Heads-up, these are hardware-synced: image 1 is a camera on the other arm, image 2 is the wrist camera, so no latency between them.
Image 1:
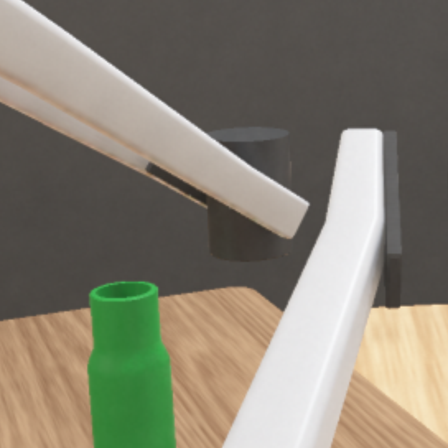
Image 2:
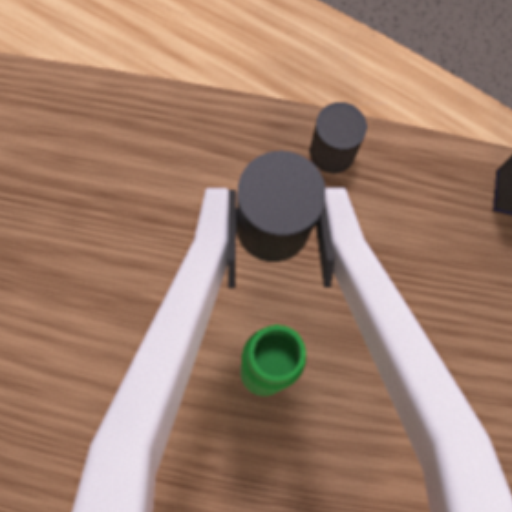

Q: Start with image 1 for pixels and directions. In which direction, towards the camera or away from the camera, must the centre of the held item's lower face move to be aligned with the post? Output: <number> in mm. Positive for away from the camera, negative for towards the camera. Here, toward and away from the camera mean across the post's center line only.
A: -16.0

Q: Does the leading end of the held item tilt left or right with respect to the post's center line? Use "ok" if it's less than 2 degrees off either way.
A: ok

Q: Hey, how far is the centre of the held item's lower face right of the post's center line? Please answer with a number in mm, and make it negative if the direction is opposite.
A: 31.0
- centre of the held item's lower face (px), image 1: (251, 250)
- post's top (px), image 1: (123, 290)
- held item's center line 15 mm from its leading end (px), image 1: (248, 191)
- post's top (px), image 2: (277, 352)
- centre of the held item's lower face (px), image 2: (273, 226)
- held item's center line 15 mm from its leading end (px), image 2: (277, 209)
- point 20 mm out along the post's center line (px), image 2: (282, 345)
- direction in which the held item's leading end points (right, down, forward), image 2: [-0.02, 0.30, 0.95]
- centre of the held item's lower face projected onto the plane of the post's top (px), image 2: (272, 229)
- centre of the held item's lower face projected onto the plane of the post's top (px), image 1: (251, 263)
